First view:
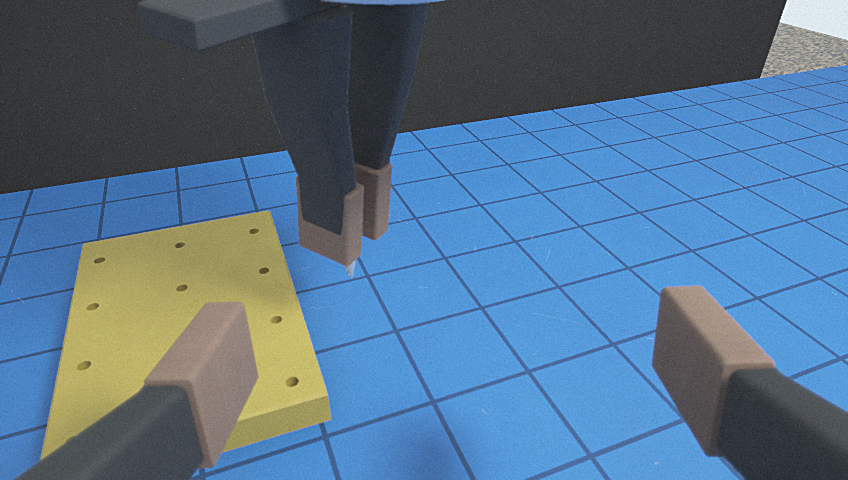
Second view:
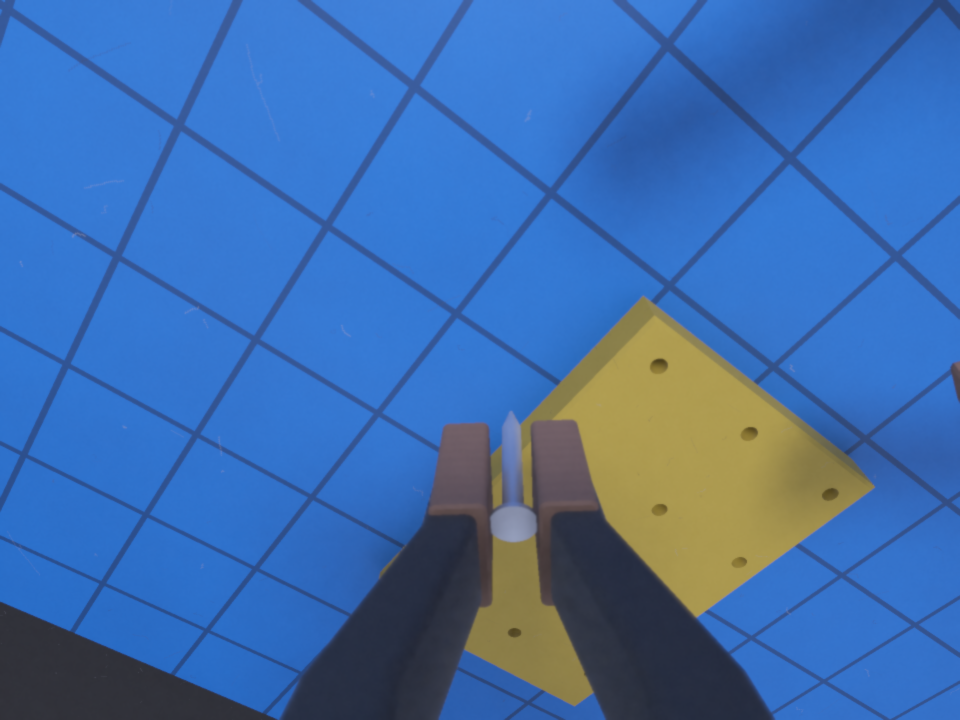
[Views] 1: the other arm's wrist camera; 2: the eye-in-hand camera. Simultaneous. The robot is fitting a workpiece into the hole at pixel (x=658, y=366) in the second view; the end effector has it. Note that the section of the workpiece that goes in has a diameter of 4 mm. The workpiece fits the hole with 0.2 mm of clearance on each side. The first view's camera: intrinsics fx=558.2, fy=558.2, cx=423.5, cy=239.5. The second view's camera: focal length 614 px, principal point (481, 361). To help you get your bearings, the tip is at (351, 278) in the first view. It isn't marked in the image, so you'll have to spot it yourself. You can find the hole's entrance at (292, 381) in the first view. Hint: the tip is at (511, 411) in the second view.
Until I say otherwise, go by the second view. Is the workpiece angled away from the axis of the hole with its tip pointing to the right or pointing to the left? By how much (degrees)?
1.4° right

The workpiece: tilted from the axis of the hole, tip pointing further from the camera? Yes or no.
no

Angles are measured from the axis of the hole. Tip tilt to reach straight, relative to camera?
3.4° away from the camera.

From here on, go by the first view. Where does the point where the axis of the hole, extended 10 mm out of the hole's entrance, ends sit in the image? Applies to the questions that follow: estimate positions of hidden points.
(288, 360)

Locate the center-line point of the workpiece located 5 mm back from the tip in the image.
(350, 267)

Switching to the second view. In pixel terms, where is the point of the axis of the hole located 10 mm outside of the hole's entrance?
(668, 386)

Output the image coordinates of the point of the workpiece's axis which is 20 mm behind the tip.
(512, 472)

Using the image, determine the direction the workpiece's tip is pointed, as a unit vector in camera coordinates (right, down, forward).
[0.03, -0.52, 0.85]

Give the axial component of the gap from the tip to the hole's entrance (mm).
19

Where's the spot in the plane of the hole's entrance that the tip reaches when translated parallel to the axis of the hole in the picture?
(509, 371)

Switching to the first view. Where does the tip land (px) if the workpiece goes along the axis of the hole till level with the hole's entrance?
(354, 316)
